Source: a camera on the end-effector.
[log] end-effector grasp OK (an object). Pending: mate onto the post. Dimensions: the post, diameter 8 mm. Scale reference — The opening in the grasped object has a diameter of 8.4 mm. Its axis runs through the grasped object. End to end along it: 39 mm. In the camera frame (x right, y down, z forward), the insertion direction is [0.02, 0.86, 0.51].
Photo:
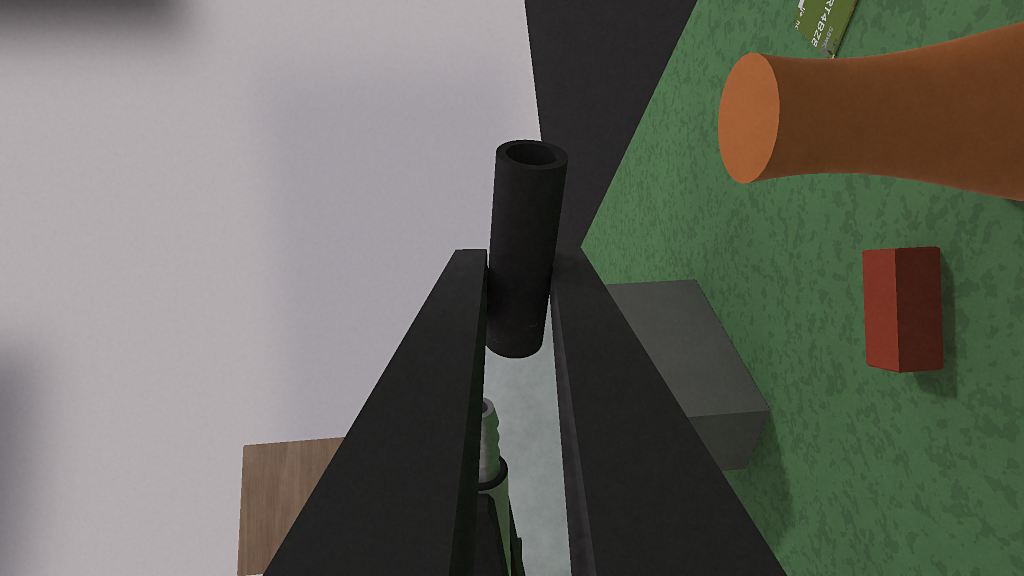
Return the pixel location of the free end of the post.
(477, 407)
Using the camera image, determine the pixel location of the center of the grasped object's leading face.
(513, 339)
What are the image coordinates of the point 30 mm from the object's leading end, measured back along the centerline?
(527, 203)
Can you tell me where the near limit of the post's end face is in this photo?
(477, 418)
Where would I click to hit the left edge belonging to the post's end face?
(461, 408)
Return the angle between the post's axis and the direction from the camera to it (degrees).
49°
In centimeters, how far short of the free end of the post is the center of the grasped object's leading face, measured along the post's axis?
1.03 cm
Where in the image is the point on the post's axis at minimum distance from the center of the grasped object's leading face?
(475, 364)
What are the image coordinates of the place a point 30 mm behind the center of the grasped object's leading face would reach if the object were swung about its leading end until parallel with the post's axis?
(510, 196)
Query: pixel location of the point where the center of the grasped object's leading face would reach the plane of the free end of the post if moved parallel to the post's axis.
(513, 381)
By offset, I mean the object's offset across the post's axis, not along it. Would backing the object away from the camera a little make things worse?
Yes
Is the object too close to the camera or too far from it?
Too far
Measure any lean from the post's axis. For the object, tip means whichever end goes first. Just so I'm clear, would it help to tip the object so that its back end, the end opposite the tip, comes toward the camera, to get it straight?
No
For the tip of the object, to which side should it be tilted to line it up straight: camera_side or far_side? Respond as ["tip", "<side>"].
["tip", "camera_side"]
